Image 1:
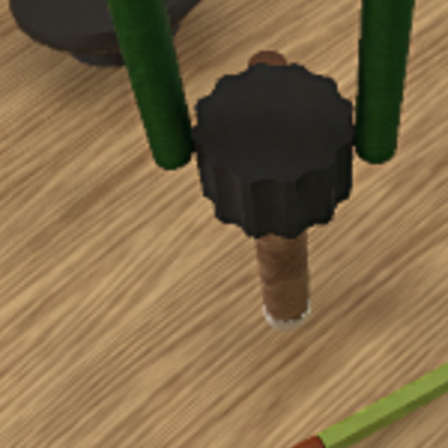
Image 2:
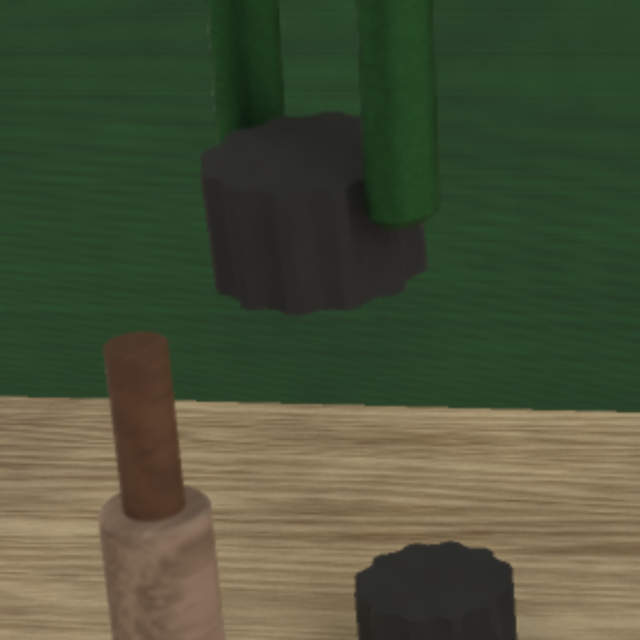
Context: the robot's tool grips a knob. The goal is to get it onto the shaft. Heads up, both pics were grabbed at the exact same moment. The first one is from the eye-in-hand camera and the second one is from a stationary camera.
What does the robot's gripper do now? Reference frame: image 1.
Swing the knob's upper end 2.2° toward the viewer, pivoting on its lower end. Shift the knob 29.6 mm away from the viewer. Then slide it straight on.
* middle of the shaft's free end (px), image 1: (267, 64)
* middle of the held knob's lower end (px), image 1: (277, 177)
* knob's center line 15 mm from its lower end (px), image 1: (273, 124)
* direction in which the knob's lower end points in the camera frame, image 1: [0.01, 0.40, 0.91]
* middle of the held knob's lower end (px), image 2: (321, 268)
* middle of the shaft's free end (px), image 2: (135, 345)
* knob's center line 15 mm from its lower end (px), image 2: (308, 162)
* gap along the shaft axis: 0.7 mm
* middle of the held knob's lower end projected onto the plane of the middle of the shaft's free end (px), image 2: (321, 273)
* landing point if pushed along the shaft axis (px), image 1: (277, 179)

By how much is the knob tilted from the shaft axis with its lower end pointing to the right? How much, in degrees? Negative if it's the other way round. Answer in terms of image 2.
1.9

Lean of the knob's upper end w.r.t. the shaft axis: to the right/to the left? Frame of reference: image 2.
left
